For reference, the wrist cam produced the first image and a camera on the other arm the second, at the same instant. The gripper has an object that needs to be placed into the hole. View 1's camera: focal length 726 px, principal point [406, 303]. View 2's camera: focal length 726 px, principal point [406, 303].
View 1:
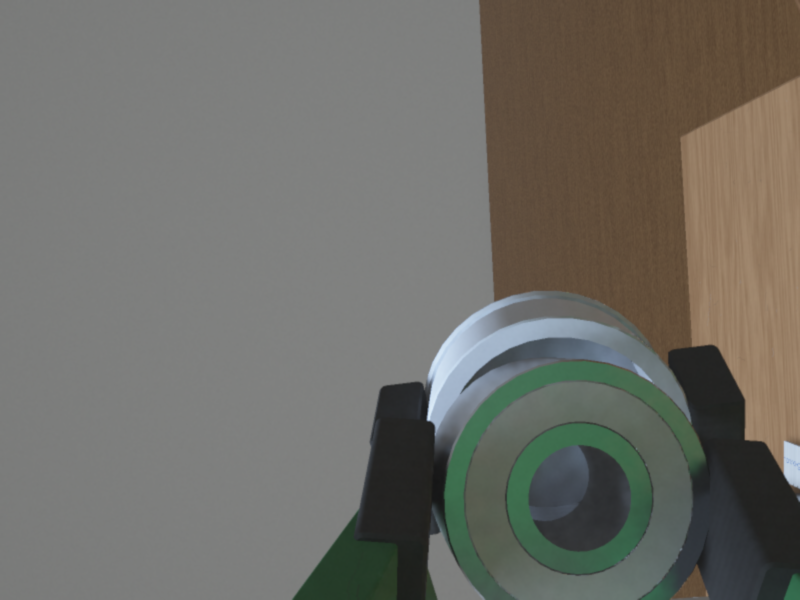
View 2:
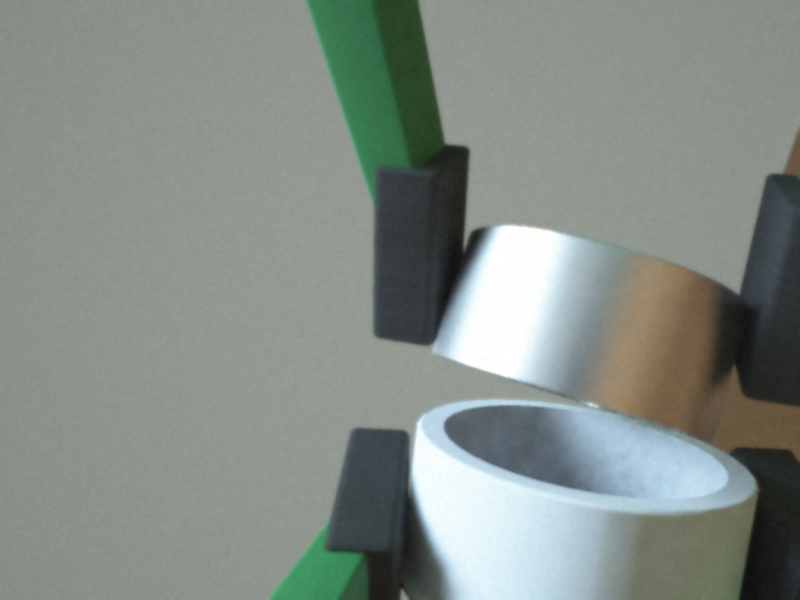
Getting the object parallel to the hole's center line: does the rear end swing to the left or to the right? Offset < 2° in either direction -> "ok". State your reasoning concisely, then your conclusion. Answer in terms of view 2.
Leading end at [564, 396]
20 mm back along its center line: [601, 277]
If it were straight, that would be at [583, 271]
The difference has a component of 18.7 px to the right
At about 6.51 px/mm, that's 18.7 / 6.51 = 2.9 mm
Its rear end leans asin(2.9 / 20) = 8° that way, so its leading end points to the left
Answer: Left

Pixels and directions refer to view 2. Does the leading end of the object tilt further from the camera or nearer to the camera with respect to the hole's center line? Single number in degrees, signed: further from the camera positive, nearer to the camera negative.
-13

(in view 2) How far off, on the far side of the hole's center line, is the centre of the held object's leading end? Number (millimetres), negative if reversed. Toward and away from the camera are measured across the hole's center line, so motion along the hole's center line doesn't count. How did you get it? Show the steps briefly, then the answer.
View 2: leading end at [564, 396], hole at [579, 443]
View 1: leading end at [545, 475], hole at [558, 447]
Let g be the gap along the axis, d the offset away from view 2's camera, and s the offset to the right in view 2
s ≈ -3.4 mm
In view 2 it looks 6.9 mm out along the axis: 0.96 g + 0.27 d = 6.9
In view 1 it looks 4.1 mm out along the axis: 0.37 g - 0.85 d + 0.36 s = 4.1
Solving: g = 8.0 mm, d = -2.8 mm
Answer: -2.8

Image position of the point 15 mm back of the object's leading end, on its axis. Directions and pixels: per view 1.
[569, 491]

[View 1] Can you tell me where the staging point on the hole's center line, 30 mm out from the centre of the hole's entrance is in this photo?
[584, 515]

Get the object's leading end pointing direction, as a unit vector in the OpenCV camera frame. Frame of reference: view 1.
[-0.08, 0.06, 0.99]

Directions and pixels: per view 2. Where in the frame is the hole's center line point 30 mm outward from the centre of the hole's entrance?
[607, 260]

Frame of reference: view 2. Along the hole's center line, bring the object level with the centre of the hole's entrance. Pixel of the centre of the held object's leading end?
[557, 444]

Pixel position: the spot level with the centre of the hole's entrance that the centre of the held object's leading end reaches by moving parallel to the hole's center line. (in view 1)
[540, 459]
